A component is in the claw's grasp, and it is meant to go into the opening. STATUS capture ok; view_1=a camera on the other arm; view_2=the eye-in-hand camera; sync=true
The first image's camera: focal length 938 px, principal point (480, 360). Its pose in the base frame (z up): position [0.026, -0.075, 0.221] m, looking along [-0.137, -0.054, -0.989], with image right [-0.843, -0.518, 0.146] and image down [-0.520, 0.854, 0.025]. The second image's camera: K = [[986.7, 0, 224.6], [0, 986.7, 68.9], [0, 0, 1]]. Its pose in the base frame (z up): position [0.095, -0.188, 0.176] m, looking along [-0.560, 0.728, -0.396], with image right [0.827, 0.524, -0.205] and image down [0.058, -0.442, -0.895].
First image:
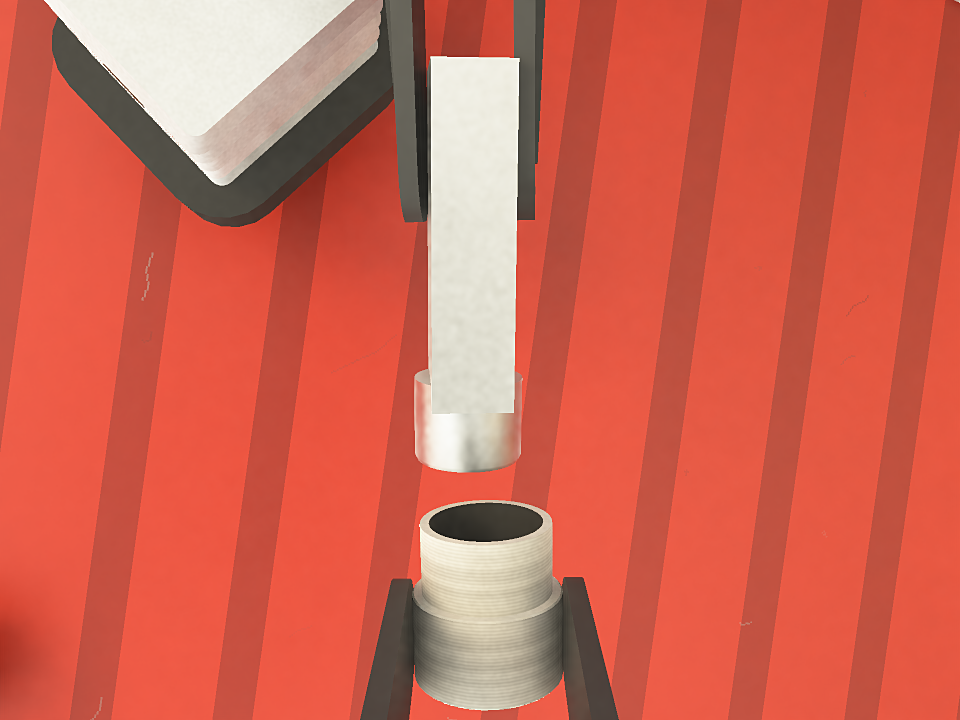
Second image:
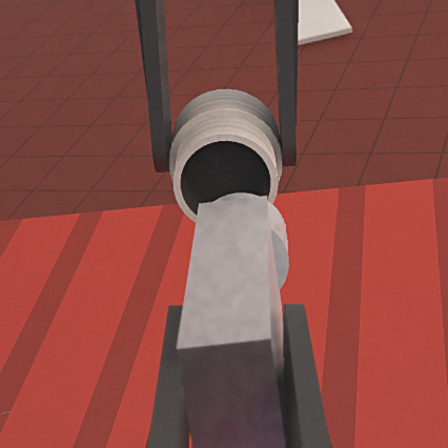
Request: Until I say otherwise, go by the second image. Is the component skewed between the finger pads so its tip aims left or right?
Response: right
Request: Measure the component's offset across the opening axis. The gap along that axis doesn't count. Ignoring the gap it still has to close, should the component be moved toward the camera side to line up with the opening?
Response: Yes
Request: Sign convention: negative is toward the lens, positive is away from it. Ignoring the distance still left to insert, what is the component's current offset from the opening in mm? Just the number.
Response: 6.5
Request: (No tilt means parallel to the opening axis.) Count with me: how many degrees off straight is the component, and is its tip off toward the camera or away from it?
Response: 2 degrees, away from the camera.
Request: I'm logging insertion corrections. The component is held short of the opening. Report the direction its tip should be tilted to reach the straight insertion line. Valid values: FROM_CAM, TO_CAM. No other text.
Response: TO_CAM
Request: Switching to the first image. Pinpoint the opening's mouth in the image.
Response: (485, 521)
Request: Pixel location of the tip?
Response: (468, 456)
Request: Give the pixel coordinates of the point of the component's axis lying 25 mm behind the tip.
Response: (468, 295)
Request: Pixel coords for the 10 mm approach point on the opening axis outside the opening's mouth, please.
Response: (484, 455)
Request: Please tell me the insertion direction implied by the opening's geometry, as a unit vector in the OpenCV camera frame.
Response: [0.02, 0.98, 0.17]
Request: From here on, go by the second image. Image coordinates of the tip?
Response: (241, 233)
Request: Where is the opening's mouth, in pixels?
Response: (225, 183)
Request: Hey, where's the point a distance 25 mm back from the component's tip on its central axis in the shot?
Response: (239, 297)
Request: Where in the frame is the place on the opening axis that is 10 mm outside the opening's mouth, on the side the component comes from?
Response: (225, 204)
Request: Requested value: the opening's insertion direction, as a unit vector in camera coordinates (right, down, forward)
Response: [0.00, -0.27, 0.96]
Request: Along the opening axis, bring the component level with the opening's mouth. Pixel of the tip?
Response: (241, 215)
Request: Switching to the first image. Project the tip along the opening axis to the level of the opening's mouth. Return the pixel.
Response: (469, 506)
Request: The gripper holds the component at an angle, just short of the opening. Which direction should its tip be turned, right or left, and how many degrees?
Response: Right, 2 degrees
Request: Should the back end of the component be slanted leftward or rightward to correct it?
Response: It should be slanted leftward.
